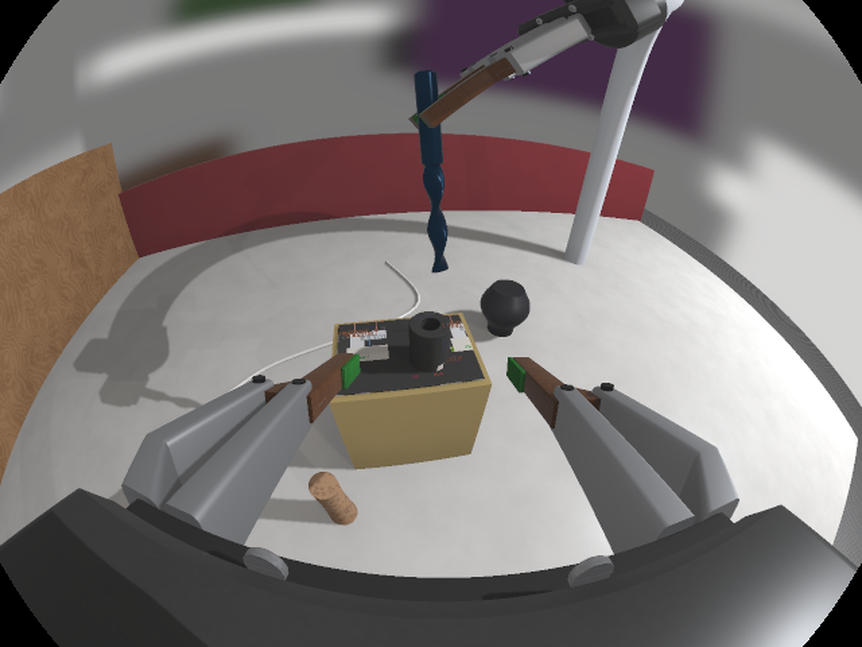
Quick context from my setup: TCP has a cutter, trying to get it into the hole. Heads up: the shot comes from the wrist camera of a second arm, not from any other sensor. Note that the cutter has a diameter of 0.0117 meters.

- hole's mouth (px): x=429, y=323
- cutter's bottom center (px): x=440, y=270
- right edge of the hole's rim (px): x=439, y=324
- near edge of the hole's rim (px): x=429, y=330
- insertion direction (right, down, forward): [-0.04, 0.77, 0.63]
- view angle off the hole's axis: 51 degrees
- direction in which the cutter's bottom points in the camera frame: [0.07, 0.82, 0.57]
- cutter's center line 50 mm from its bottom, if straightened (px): x=444, y=189
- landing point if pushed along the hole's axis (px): x=437, y=310
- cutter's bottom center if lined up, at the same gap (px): x=431, y=281
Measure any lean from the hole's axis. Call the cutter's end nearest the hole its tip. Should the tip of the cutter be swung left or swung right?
It should be swung left.
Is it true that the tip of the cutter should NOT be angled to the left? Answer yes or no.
no
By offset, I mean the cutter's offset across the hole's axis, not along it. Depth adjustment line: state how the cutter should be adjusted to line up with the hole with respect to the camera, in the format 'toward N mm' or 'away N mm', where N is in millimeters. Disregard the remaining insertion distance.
toward 14.1 mm
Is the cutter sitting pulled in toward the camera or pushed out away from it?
Pushed out away from the camera, 14.1 mm.
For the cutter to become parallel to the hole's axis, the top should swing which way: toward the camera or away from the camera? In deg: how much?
toward, 4 degrees
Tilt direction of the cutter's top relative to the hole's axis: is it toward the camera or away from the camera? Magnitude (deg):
away, 4 degrees
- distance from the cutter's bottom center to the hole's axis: 14.9 mm
